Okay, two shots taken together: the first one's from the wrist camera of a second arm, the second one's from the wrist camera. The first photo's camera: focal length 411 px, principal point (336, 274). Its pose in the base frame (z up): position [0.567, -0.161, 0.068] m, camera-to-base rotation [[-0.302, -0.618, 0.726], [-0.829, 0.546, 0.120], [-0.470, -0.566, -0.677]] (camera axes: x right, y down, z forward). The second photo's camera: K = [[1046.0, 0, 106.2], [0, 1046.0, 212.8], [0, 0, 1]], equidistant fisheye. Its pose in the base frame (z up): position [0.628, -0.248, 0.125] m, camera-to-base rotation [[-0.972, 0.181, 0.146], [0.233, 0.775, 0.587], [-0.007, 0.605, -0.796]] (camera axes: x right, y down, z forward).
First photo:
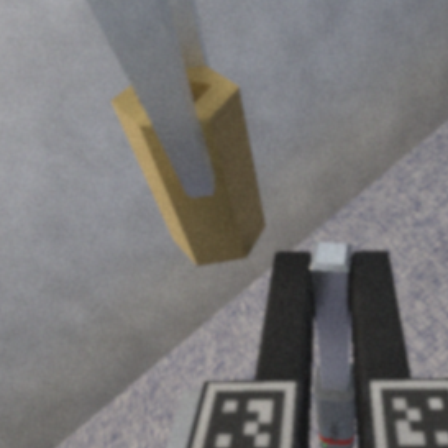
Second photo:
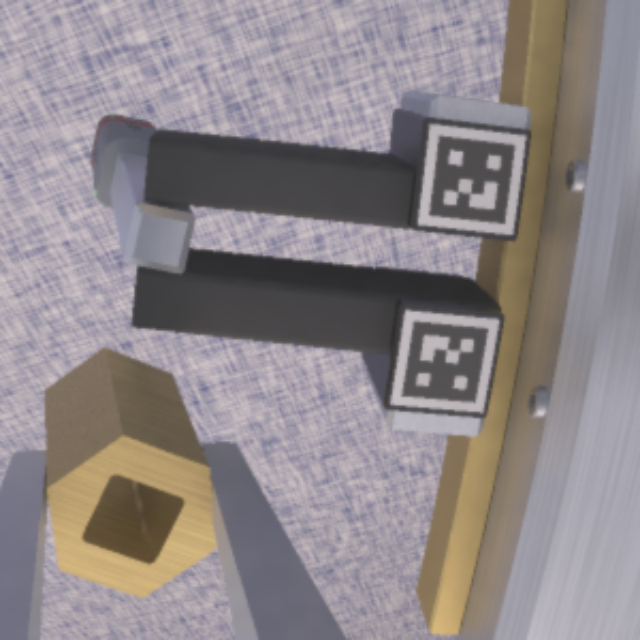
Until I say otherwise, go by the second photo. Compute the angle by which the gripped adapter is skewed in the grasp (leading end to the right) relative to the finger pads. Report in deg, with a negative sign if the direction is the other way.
-3
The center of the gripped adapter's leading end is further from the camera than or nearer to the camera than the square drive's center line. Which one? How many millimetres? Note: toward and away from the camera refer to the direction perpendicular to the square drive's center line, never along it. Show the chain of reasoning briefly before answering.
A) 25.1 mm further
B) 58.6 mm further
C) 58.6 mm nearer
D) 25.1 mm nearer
The second photo: leading end at (112, 415), square drive at (160, 240)
The first photo: leading end at (220, 234), square drive at (331, 253)
Let g be the gap along the axis, d the offset away from the second photo's camera, and s the offset to the right in the second photo
s ≈ -12.1 mm
In the second photo it looks 22.5 mm out along the axis: 0.21 g + 0.96 d + 0.18 s = 22.5
In the first photo it looks 5.7 mm out along the axis: 0.69 g - 0.19 d - 0.7 s = 5.7
Solving: g = 2.9 mm, d = 25.1 mm
Final answer: A
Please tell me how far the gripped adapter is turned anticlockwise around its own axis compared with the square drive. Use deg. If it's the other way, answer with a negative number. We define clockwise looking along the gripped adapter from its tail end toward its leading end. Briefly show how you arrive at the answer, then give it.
Across its leading end, its midline runs from (48, 391) to (175, 439)
Matched to the square drive, that would run from (44, 403) to (179, 427)
So it's rolled about 12° clockwise
Final answer: -12
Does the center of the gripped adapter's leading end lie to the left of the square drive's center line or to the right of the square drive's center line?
left
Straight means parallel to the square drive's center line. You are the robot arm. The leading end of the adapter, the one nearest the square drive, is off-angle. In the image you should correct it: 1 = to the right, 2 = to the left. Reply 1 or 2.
1
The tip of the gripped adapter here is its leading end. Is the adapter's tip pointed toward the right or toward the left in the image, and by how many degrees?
Toward the left, 2°
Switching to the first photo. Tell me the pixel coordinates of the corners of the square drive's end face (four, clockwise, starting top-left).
(317, 240), (348, 242), (346, 266), (313, 263)
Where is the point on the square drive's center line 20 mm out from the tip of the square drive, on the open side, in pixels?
(329, 187)
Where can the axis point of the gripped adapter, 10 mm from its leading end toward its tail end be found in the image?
(211, 203)
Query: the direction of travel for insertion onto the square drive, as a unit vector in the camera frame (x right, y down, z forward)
[0.01, 0.66, 0.76]
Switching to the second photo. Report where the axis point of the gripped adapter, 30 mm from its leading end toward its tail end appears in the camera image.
(129, 499)
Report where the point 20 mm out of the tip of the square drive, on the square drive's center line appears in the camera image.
(172, 270)
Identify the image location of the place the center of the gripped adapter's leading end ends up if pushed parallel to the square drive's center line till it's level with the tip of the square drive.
(112, 409)
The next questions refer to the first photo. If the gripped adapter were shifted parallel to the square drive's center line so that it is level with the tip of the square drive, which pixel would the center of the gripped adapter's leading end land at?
(223, 241)
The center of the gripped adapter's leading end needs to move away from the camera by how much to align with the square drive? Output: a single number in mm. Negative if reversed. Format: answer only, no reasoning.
-10.2
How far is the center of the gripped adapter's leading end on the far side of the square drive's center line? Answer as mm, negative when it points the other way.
10.2
